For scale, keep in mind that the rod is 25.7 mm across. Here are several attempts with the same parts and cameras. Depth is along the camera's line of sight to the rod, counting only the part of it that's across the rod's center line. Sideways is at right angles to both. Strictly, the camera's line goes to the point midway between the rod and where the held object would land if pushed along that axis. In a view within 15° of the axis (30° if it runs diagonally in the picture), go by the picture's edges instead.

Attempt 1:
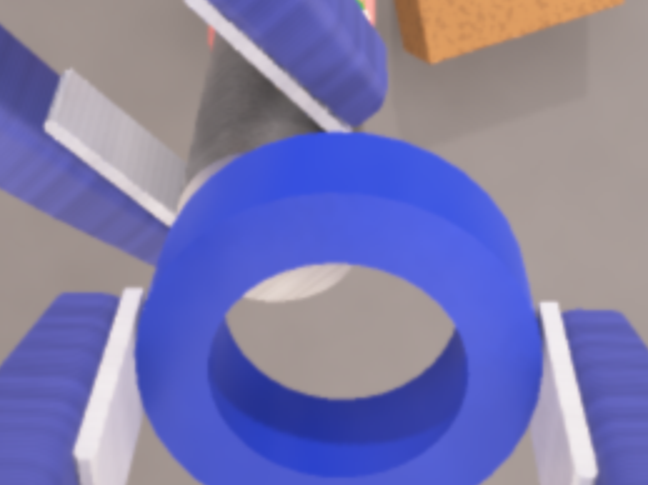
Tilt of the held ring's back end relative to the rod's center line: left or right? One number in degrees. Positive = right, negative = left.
-1
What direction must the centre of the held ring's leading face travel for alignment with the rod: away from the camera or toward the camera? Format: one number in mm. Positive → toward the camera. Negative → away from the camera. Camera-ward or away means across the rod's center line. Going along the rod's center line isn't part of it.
-4.0
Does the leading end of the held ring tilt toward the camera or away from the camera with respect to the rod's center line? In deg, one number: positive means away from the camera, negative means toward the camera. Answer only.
9
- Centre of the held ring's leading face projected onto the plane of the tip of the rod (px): (344, 211)
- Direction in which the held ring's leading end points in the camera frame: [0.03, -0.55, 0.83]

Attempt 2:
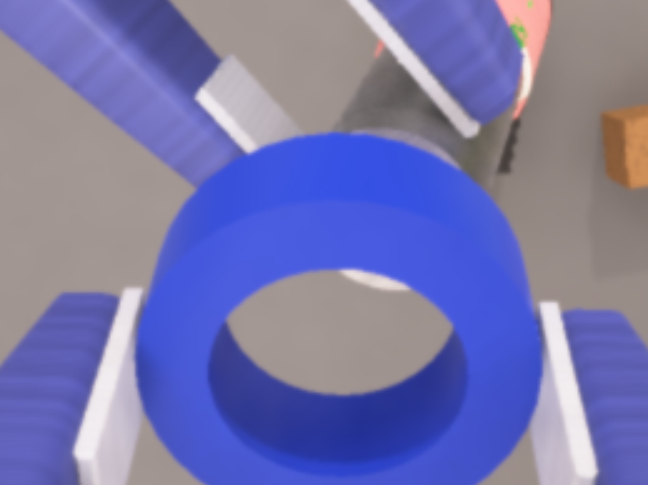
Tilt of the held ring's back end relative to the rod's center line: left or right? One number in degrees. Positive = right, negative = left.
13
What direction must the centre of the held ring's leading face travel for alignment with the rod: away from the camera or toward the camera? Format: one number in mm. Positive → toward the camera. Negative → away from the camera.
-1.9
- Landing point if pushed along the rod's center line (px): (388, 199)
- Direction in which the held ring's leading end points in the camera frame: [0.03, -0.58, 0.81]

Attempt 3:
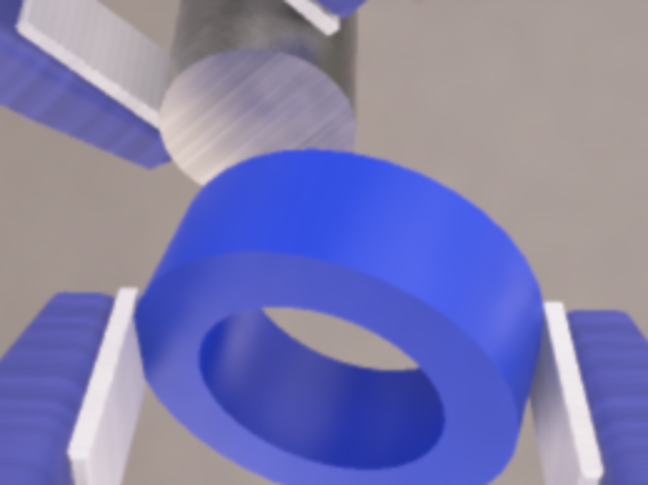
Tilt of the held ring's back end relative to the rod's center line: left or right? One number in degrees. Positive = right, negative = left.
-15
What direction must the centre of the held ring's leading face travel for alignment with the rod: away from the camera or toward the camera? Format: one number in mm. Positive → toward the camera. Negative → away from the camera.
3.9
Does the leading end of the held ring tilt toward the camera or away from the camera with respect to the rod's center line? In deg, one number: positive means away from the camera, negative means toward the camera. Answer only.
-2
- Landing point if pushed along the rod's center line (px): (359, 158)
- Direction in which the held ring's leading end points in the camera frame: [0.29, -0.75, 0.59]

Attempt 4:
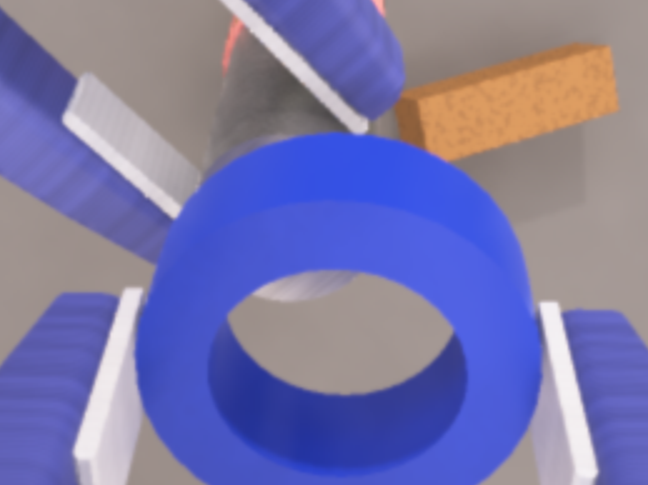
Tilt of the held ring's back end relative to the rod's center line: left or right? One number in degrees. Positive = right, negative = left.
-1
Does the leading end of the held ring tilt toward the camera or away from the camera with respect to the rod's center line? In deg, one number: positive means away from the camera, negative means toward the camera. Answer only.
0
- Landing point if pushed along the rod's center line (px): (344, 225)
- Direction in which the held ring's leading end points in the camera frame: [0.04, -0.59, 0.81]

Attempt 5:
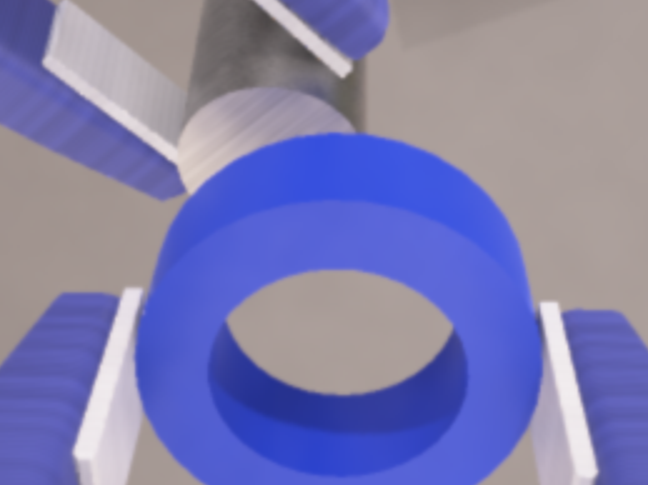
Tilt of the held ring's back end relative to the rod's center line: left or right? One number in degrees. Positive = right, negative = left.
-1
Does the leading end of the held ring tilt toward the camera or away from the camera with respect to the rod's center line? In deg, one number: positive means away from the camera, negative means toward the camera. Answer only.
13
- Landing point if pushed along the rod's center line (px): (343, 168)
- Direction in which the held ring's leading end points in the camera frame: [0.03, -0.58, 0.81]
